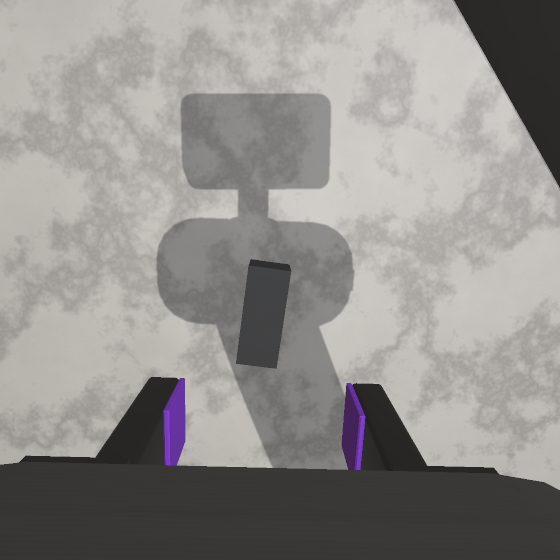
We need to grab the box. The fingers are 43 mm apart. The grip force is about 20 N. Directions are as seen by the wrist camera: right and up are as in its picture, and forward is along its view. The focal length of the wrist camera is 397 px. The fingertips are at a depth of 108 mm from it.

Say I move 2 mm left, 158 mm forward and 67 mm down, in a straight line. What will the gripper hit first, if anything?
Nothing
